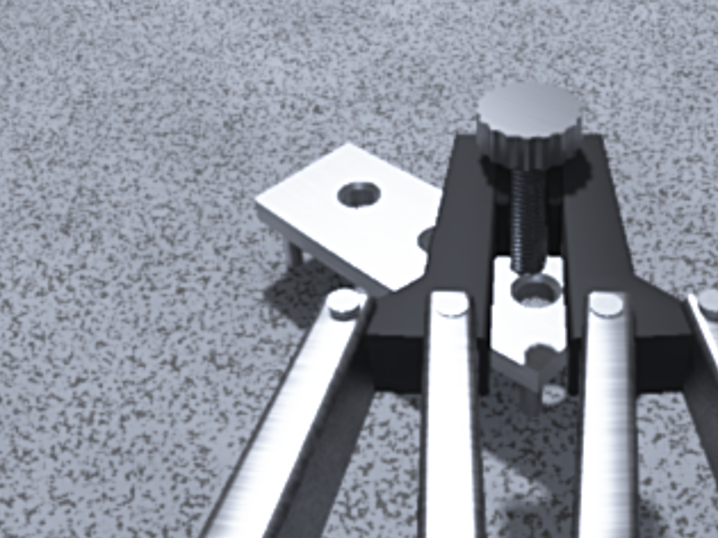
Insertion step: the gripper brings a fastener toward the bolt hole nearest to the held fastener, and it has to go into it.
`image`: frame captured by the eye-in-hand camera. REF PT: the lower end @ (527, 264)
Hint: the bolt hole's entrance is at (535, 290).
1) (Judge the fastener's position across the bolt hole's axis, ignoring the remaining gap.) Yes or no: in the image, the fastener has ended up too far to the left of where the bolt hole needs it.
Yes
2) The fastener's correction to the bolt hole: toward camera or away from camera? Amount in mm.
Away from camera, 8.3 mm.
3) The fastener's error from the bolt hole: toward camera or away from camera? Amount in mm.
Toward camera, 8.3 mm.
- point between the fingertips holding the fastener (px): (528, 160)
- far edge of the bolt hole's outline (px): (536, 276)
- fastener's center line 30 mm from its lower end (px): (529, 144)
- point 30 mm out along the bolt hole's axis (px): (538, 183)
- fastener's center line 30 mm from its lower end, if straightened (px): (529, 144)
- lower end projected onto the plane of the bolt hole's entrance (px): (526, 316)
